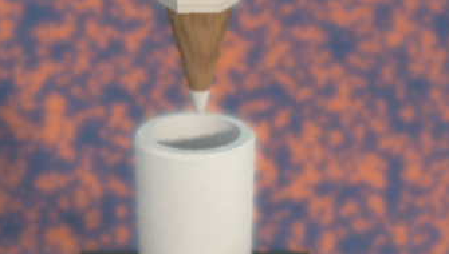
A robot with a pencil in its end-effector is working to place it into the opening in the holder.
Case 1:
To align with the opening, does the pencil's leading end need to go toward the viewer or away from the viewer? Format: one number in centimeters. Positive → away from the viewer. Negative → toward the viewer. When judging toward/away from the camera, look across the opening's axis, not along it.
0.04
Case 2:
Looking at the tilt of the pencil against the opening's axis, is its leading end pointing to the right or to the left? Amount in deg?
0.8 degrees right
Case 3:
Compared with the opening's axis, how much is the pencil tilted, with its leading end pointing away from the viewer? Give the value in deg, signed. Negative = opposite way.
2.7
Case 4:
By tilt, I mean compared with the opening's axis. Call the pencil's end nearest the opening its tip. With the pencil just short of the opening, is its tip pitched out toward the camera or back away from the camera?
Back away from the camera
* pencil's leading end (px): (200, 113)
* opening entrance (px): (194, 131)
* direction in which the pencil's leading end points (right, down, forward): [0.01, 0.81, 0.58]
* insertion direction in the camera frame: [0.00, 0.84, 0.55]
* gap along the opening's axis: 0.20 cm
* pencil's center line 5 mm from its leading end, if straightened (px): (200, 60)
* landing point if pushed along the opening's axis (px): (200, 133)
